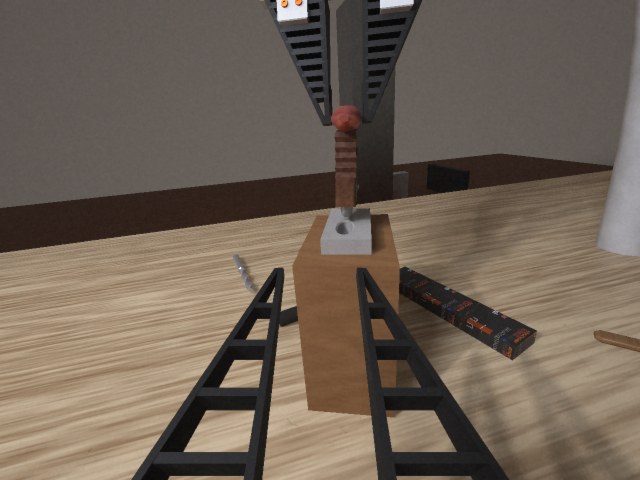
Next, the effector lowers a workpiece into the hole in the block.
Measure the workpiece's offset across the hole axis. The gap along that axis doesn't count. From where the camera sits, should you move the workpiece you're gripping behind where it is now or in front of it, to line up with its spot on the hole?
In front

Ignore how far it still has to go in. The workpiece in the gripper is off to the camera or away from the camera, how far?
Away from the camera, 15 mm.

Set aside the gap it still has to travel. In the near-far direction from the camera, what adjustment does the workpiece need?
Move it nearer the camera.

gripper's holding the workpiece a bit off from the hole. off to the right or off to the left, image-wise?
to the right

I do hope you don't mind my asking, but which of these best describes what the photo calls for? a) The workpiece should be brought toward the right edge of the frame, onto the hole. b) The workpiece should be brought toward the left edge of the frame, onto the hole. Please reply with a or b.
b

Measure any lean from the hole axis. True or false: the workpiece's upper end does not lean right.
false
